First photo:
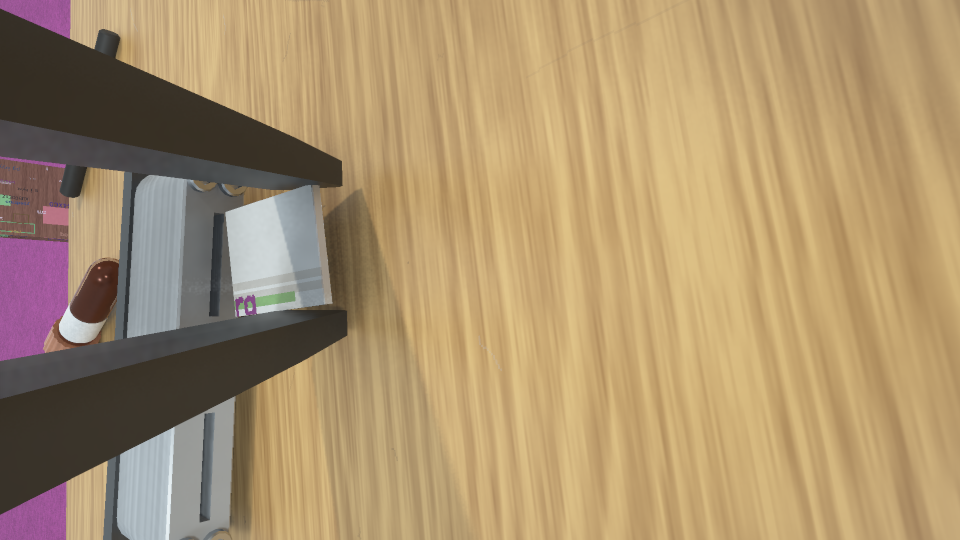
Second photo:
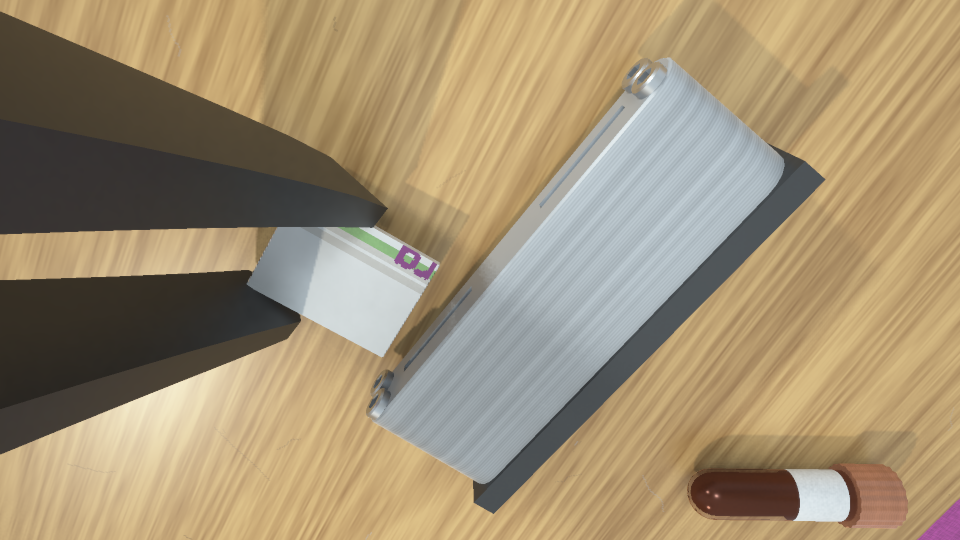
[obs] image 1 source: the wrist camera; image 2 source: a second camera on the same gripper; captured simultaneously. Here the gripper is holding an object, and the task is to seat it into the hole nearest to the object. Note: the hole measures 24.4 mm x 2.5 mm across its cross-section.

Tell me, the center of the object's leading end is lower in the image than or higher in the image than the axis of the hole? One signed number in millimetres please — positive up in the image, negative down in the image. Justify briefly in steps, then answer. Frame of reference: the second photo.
Leading end at (411, 310), hole at (436, 329)
Gap along the axis ≈ 6.8 mm
Pushed straight in, it lands at (437, 327)
Its miss has a component of 1.9 px up in the image
Scale that way ≈ 4.73 px/mm
Offset = 1.9 / 4.73 = 0.4 mm
Answer: +0.4
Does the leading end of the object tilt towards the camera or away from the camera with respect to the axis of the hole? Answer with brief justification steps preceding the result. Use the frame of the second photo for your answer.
If it were straight, the object would be seen about 77° from end-on
It's seen about 83° from end-on
Its rear end leans 83 - 77 = 6° away from the camera, so its leading end points towards the camera
Answer: towards
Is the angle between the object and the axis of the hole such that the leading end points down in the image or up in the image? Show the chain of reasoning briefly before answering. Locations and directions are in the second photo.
Leading end at (411, 310)
30 mm back along its center line: (282, 240)
If it were straight, that would be at (287, 230)
The difference has a component of 10.4 px down in the image
At about 5.03 px/mm, that's 10.4 / 5.03 = 2.1 mm
Its rear end leans asin(2.1 / 30) = 4° that way, so its leading end points up in the image
Answer: up
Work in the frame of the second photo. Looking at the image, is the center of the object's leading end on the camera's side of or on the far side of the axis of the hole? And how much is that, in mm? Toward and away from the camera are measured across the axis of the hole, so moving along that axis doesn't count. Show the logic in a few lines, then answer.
The second photo: leading end at (411, 310), hole at (436, 329)
The first photo: leading end at (234, 264), hole at (216, 264)
Let g be the gap along the axis, d the offset away from the second photo's camera, and s the offset downward in the second photo
s ≈ -0.4 mm
In the second photo it looks 6.7 mm out along the axis: 0.96 g + 0.27 d = 6.7
In the first photo it looks 3.7 mm out along the axis: 0.43 g + 0.85 d - 0.29 s = 3.7
Solving: g = 6.8 mm, d = 0.8 mm
Answer: 0.8 mm to the far side
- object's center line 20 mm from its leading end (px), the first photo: (286, 252)
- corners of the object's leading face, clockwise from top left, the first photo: (224, 212), (233, 212), (243, 315), (235, 316)
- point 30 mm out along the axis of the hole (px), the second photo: (315, 251)
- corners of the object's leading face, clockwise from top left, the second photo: (440, 262), (439, 265), (382, 357), (383, 353)
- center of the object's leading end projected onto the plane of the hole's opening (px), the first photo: (220, 264)
